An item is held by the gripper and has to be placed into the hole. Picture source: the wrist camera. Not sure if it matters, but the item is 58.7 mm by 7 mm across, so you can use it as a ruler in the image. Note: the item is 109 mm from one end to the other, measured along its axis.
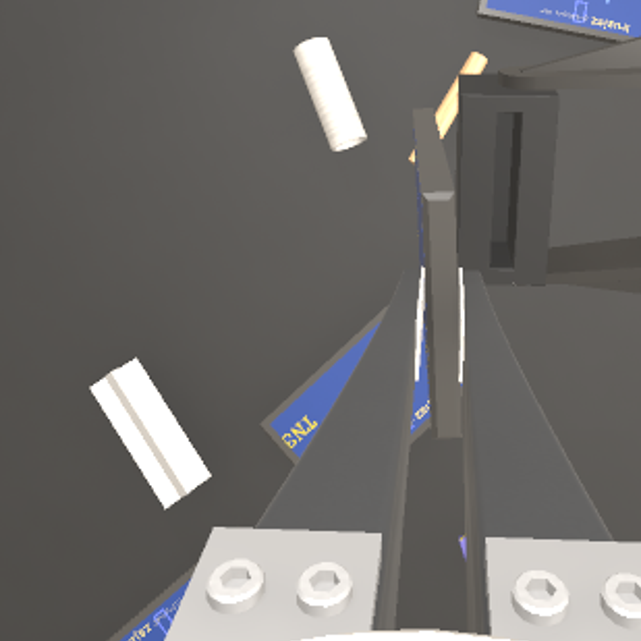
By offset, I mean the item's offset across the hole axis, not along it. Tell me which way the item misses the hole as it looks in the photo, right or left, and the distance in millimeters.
Left, 28.1 millimeters
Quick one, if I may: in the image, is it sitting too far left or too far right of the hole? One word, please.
left
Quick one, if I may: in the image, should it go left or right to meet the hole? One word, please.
right
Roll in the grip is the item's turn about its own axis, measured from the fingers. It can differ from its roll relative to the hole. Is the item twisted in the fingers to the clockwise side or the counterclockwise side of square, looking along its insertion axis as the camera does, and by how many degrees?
the counterclockwise side, 4 degrees
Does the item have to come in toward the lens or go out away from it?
out
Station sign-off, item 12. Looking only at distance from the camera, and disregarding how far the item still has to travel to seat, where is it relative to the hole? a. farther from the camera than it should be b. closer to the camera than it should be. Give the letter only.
b
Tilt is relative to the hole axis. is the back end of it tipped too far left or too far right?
right
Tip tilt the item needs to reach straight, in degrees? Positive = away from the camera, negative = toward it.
-4°
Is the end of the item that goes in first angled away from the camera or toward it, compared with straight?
away
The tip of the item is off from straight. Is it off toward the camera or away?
away
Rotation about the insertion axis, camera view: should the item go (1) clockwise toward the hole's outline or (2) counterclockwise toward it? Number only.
1
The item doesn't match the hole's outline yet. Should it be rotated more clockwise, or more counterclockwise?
It should be rotated more clockwise.
